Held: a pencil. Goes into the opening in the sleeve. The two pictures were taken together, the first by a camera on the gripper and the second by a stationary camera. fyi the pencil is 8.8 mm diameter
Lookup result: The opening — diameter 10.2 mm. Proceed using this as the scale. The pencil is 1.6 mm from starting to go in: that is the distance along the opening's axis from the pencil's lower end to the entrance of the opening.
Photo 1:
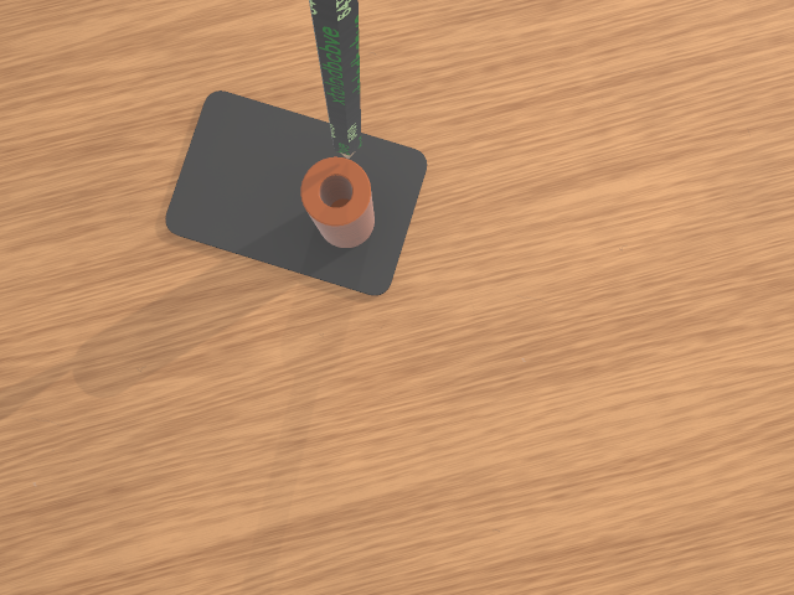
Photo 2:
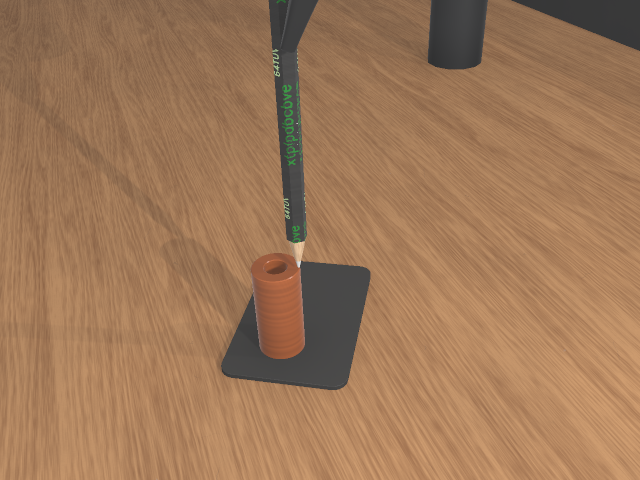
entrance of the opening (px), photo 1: [335, 191]
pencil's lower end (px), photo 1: [348, 157]
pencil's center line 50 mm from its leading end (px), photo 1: [341, 89]
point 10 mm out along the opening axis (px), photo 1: [332, 182]
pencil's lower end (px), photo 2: [298, 266]
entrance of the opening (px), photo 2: [275, 266]
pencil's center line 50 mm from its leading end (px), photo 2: [292, 164]
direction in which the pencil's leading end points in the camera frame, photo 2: [0.03, 0.81, 0.59]
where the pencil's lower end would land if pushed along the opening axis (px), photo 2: [298, 269]
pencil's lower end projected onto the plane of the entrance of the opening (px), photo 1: [348, 159]
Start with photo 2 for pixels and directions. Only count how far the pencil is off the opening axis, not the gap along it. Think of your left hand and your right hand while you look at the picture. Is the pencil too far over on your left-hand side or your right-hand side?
It's too far over on the right-hand side.
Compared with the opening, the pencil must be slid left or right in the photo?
Left
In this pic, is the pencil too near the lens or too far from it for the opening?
Too near
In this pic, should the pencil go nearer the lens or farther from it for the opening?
Farther
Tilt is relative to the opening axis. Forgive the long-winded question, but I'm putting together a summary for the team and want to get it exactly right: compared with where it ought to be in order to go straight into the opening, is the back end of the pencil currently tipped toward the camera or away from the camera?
Toward
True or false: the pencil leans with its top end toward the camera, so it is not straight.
True
